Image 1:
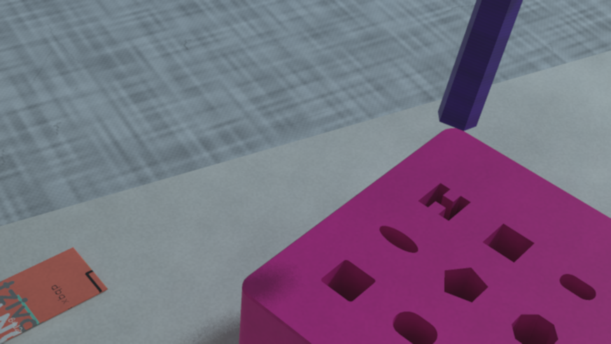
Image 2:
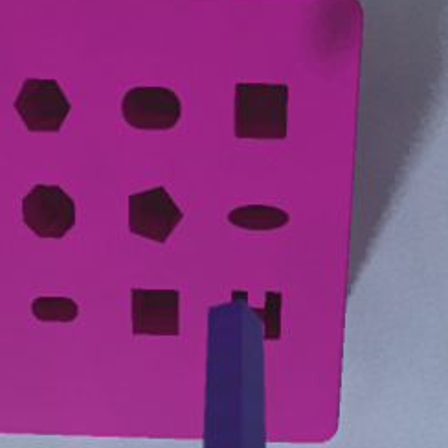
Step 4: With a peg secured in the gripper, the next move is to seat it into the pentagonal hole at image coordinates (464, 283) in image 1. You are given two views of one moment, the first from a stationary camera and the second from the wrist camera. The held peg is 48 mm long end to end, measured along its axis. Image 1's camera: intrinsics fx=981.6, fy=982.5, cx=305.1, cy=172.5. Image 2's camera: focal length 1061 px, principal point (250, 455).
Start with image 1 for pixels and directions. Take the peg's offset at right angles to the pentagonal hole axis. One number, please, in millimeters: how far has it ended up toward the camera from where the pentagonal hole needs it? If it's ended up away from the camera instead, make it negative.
-13.0 mm

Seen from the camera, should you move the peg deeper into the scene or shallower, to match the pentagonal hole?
Shallower

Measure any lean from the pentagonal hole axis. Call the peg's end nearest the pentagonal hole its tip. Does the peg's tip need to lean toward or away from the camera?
It needs to lean away from the camera.

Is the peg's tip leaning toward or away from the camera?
It's leaning toward the camera.

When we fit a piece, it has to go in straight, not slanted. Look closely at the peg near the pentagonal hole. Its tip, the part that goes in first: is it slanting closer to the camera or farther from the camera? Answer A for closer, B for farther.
A

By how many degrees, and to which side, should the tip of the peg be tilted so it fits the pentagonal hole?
5° to the right

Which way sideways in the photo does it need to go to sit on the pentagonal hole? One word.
right

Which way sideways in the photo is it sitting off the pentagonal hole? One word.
left

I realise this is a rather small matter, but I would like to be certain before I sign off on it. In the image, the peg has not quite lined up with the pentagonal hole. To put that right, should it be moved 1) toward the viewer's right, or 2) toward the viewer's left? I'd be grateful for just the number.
1
